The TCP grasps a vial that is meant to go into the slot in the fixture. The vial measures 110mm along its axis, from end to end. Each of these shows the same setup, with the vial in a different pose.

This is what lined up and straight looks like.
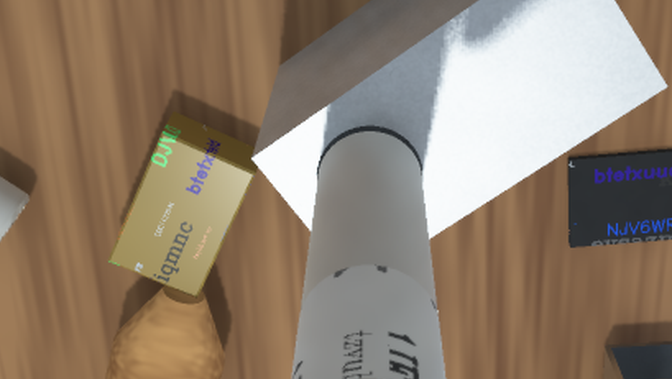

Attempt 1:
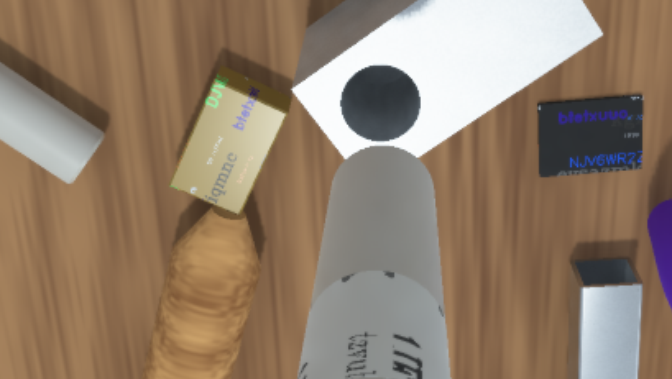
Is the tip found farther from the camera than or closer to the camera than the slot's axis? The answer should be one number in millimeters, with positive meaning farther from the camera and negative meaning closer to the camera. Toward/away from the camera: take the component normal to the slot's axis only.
-4.2
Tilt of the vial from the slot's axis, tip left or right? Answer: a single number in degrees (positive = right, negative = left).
+1
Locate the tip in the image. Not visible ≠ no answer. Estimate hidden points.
(382, 192)
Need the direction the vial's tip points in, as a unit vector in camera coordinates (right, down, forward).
[0.02, -0.40, 0.92]

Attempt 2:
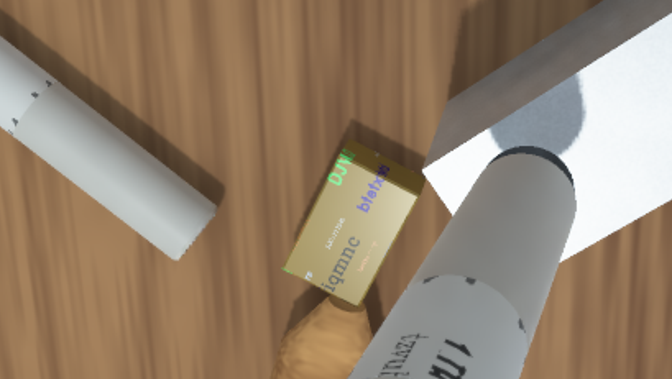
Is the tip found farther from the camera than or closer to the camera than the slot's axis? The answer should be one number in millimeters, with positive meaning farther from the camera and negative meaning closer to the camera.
-6.2
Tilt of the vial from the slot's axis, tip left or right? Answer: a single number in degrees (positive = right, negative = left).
+9
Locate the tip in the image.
(524, 202)
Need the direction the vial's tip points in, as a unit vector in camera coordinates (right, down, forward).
[0.30, -0.37, 0.88]

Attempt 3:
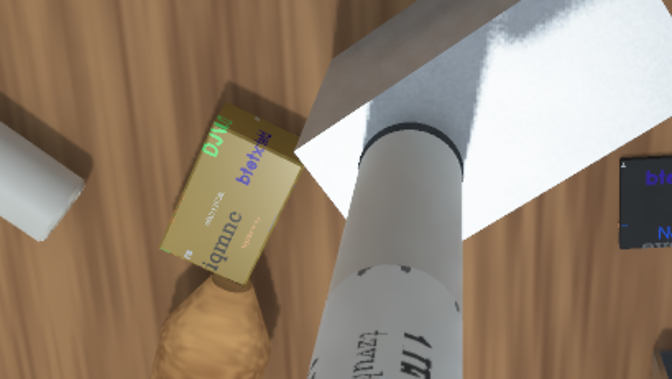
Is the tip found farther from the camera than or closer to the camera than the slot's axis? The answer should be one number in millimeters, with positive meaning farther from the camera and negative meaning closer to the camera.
0.0
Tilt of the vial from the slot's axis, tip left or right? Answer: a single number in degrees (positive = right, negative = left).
0
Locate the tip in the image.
(410, 177)
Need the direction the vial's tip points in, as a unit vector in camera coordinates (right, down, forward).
[0.08, -0.43, 0.90]

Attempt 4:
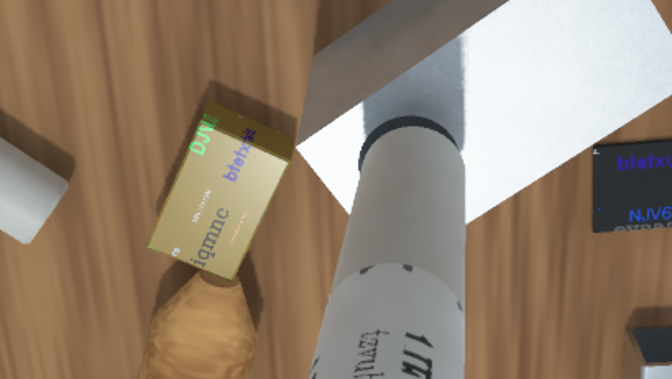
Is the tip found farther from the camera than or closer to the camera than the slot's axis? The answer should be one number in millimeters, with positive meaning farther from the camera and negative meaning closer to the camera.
-1.9
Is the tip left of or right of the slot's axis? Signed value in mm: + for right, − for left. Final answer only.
+0.7
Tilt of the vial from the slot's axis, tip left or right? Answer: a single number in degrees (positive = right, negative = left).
+5
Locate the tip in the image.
(413, 173)
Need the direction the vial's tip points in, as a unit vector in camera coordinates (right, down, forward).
[0.08, -0.43, 0.90]

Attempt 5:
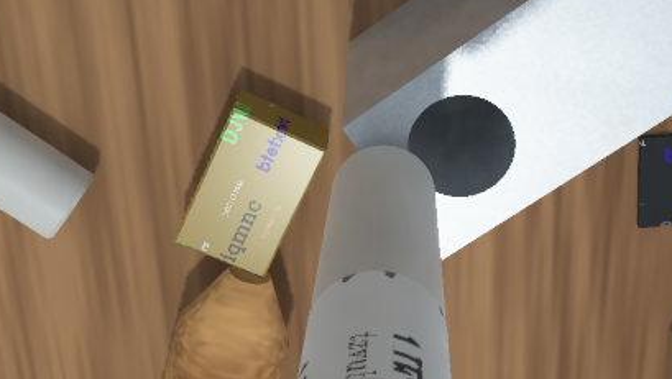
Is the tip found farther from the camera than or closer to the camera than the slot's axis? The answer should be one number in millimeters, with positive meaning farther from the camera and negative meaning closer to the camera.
+6.9
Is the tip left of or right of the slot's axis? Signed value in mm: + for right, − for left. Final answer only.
-15.2
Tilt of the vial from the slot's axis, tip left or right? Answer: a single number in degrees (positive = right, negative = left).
+1
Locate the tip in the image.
(383, 192)
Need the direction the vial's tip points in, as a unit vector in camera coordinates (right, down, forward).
[0.03, -0.39, 0.92]

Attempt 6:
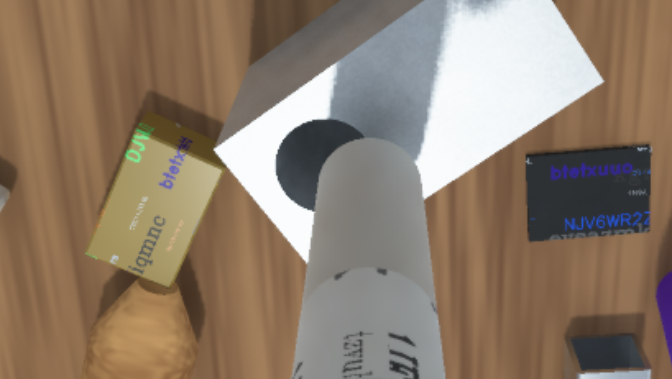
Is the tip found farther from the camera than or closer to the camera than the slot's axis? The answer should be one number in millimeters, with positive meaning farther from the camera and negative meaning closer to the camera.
-1.7
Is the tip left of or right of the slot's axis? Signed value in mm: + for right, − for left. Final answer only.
+8.7
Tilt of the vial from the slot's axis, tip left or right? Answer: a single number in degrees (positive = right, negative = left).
0
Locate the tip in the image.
(369, 185)
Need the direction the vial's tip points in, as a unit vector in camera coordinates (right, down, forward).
[0.00, -0.41, 0.91]
